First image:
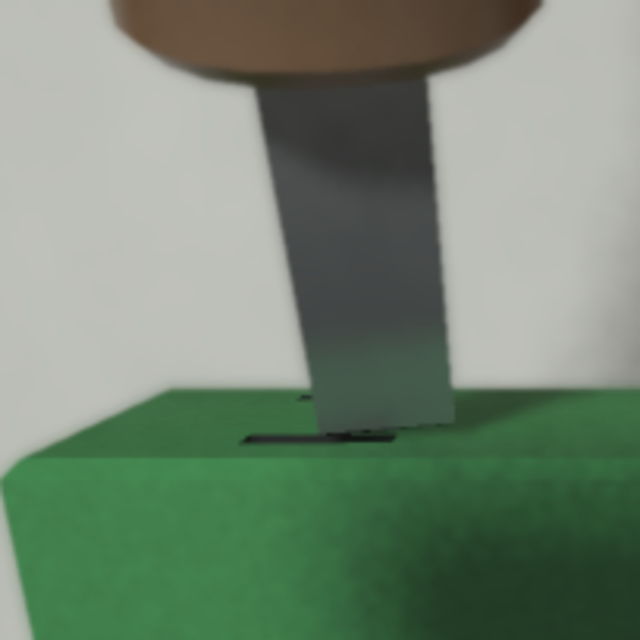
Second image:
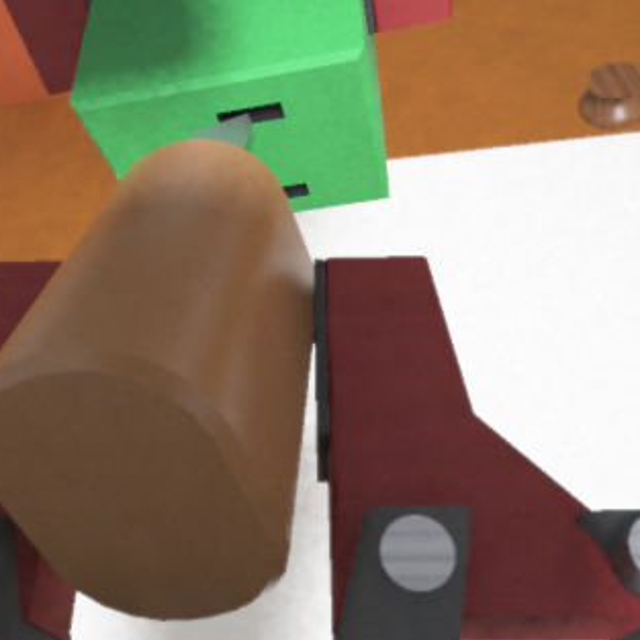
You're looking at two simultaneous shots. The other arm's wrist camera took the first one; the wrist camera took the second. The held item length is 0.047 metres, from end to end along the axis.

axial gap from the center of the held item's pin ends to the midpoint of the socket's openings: 3 mm
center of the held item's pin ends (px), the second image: (246, 181)

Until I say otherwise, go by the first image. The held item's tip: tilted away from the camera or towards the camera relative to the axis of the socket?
away

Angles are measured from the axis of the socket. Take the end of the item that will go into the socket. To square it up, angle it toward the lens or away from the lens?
Toward the lens

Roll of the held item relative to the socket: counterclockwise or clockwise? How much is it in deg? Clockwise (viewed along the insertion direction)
8.3 degrees counterclockwise

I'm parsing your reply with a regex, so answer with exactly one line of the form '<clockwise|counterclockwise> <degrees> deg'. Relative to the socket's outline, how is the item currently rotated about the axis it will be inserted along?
counterclockwise 8.3 deg
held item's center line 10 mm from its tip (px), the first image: (353, 143)
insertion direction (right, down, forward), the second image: [-0.01, -0.85, 0.53]

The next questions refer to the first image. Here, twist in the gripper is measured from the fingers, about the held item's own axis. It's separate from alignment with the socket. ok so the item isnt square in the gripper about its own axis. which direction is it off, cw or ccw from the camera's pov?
ccw
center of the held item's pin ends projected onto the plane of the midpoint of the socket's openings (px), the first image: (385, 416)
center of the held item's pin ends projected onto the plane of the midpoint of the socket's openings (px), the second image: (246, 159)

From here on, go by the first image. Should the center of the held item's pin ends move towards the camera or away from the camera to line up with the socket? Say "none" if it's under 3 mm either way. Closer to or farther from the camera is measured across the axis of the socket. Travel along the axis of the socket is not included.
none
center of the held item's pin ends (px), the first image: (380, 351)

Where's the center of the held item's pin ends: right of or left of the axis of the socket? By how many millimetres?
2 mm right

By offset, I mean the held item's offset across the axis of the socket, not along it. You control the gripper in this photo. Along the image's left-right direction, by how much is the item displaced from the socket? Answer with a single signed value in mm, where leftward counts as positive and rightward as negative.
-2 mm
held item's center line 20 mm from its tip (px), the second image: (213, 273)

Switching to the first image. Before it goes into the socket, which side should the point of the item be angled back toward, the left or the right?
It should be angled back toward the left.

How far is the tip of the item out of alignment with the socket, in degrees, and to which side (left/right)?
3.9 degrees, right
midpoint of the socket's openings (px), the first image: (342, 416)
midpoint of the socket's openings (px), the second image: (265, 157)
